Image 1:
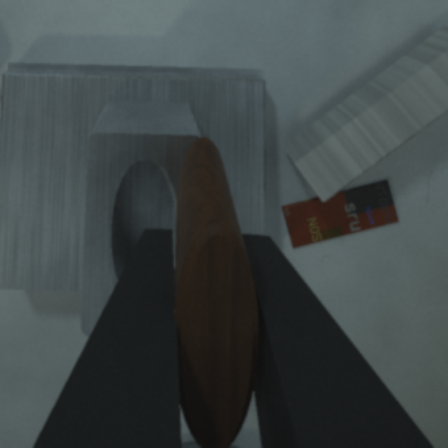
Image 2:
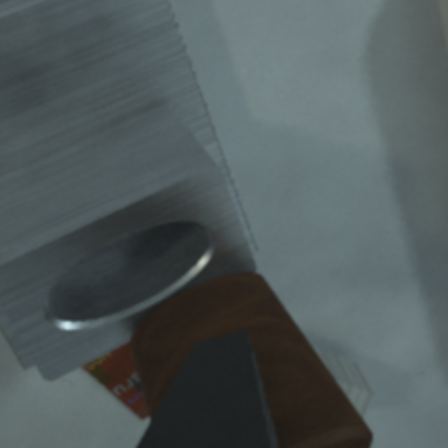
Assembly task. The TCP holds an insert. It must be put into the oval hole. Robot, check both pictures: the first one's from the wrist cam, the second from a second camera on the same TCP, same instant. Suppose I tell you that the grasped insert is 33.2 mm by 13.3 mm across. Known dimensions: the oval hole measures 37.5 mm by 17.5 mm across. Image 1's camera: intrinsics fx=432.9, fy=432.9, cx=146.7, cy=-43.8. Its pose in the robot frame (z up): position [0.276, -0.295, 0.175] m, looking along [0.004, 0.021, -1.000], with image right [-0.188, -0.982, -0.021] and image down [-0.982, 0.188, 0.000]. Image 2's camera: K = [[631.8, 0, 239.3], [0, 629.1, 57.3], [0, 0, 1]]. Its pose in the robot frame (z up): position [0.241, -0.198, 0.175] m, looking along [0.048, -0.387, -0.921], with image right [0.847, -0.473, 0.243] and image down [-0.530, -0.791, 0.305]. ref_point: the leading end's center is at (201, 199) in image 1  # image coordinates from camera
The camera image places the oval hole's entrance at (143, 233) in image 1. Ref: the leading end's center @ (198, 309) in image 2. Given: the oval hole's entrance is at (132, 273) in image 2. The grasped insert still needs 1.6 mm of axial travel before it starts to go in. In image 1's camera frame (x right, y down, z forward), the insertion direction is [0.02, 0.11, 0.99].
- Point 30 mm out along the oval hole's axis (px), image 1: (139, 311)
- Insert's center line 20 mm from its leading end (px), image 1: (205, 239)
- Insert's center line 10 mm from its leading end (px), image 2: (210, 336)
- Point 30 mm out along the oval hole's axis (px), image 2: (166, 372)
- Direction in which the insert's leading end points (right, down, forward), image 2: [-0.33, -0.21, 0.92]
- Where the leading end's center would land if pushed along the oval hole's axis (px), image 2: (196, 305)
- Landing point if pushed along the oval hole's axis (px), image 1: (201, 197)

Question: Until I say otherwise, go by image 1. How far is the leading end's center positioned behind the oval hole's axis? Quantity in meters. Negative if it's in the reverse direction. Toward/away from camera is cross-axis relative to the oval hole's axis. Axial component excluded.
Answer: -0.0082

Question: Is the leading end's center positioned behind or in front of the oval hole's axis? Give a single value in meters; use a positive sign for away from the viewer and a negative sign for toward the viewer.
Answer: -0.0082

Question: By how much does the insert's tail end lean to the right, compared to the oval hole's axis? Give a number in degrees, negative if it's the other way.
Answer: -3

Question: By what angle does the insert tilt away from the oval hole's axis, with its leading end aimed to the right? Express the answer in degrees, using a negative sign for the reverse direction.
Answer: +3

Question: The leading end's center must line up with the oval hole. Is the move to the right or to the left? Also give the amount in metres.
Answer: 0.0165 m left

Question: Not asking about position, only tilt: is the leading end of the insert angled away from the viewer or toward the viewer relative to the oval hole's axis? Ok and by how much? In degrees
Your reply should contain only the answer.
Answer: 1° away
